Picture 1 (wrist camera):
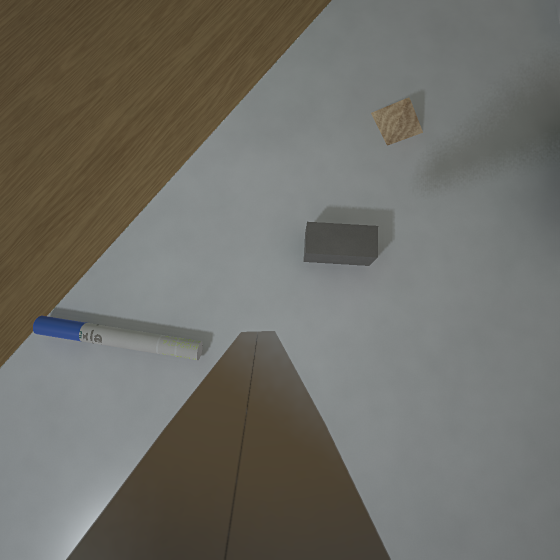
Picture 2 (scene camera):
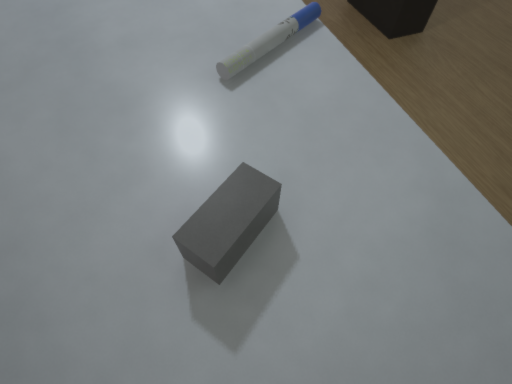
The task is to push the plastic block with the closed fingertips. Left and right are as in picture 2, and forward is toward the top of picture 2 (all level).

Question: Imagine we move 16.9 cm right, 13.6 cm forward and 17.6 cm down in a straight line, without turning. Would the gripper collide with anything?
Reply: Yes
